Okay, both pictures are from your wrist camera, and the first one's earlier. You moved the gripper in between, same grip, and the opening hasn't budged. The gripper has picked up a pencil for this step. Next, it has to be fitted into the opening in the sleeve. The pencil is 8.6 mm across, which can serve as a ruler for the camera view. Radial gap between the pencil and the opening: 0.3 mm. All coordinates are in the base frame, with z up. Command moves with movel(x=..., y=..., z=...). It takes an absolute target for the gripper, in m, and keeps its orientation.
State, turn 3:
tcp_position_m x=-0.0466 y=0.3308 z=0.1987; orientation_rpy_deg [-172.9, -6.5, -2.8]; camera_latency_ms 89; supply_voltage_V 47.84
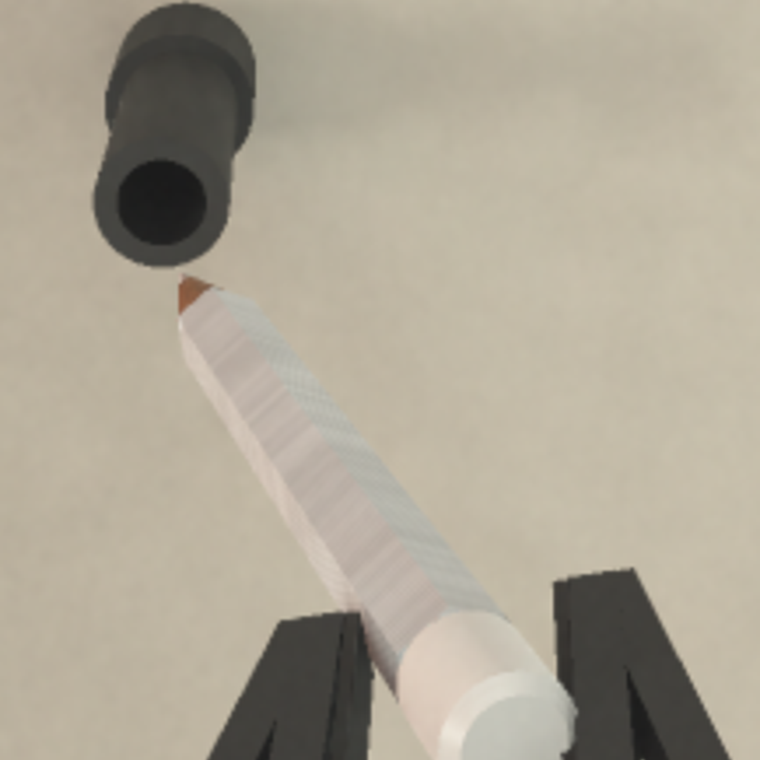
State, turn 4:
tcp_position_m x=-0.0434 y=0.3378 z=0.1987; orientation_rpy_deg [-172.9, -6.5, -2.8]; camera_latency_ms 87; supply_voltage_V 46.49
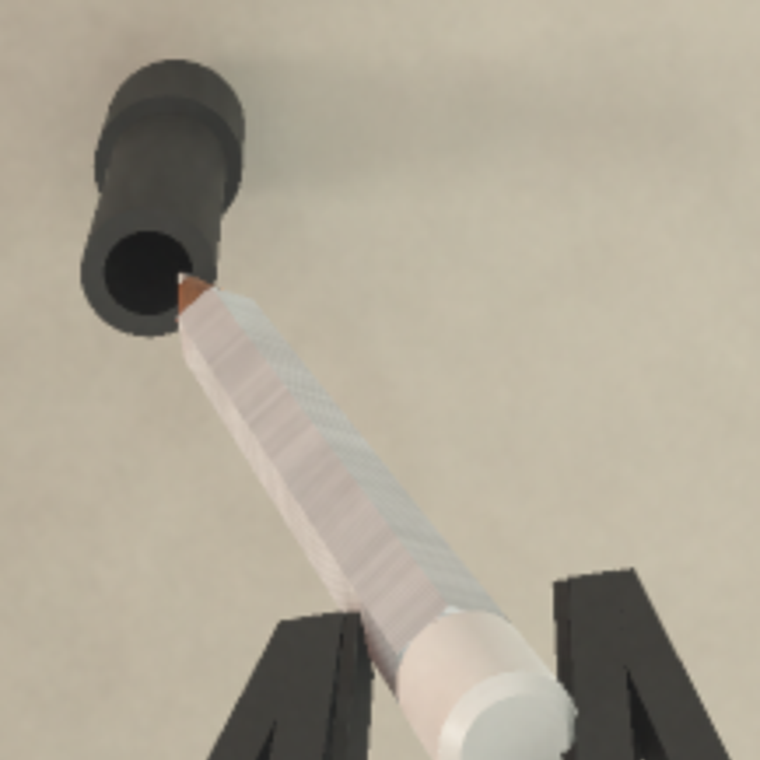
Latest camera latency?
87 ms

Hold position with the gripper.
movel(x=-0.0434, y=0.3378, z=0.1987)

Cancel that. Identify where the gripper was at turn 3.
x=-0.0466 y=0.3308 z=0.1987
